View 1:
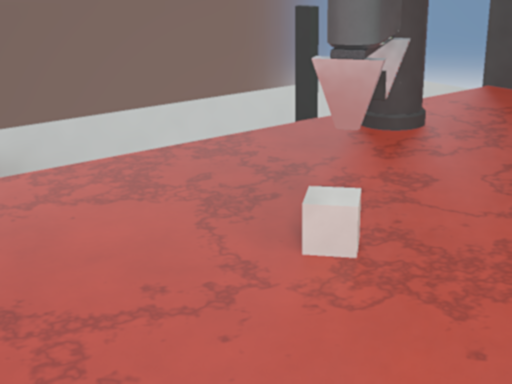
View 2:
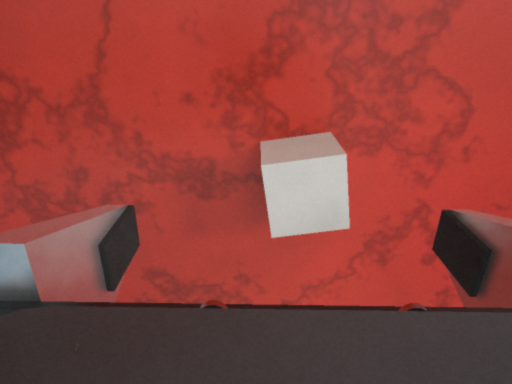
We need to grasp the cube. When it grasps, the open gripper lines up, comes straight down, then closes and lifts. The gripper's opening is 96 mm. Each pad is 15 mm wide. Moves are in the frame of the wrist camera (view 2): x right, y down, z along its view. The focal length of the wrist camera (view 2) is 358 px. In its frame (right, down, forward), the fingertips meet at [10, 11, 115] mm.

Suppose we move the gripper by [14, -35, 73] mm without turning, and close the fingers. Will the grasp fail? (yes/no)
no

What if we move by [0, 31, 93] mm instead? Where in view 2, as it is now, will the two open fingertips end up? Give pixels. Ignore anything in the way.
[190, 263] and [355, 266]

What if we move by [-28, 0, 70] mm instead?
[128, 212] and [313, 215]

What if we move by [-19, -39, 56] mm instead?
[135, 132] and [336, 134]

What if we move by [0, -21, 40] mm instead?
[168, 169] and [389, 172]

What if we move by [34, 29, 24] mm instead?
[244, 292] and [490, 296]

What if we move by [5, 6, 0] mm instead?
[153, 243] and [452, 247]
